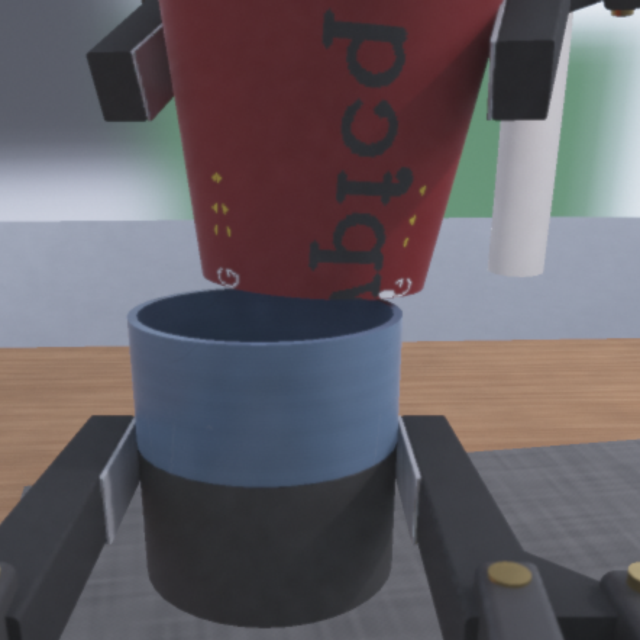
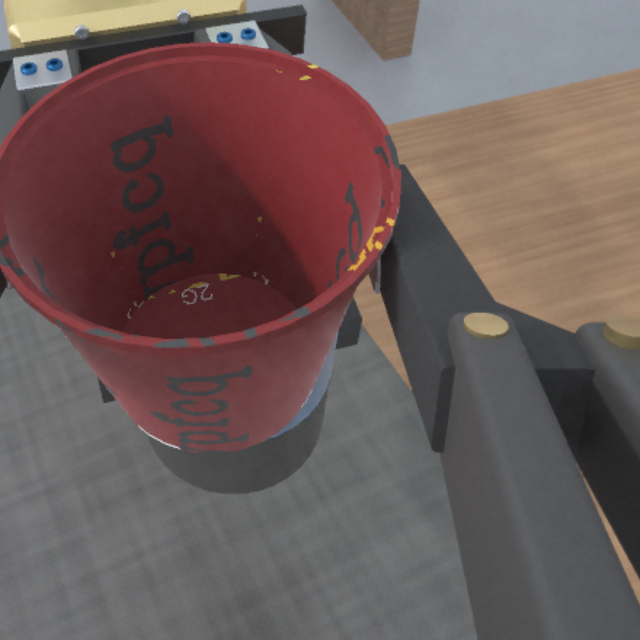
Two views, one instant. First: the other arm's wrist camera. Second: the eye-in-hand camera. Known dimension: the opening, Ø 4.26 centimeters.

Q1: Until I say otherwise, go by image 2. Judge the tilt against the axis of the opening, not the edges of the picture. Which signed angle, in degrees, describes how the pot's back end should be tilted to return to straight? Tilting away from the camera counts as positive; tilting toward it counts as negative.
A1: +2°
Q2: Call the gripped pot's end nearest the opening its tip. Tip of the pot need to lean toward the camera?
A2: Yes
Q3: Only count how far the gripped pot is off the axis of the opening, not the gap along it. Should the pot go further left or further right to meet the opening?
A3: right
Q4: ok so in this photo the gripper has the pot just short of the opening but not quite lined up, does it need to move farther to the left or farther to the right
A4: farther to the right
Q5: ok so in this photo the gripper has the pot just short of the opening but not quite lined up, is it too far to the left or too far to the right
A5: too far to the left
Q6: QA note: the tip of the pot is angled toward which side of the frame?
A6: Right
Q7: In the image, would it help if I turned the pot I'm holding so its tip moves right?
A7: No
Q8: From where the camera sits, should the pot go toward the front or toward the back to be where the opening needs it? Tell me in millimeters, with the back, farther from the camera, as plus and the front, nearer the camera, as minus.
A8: +16.4 mm
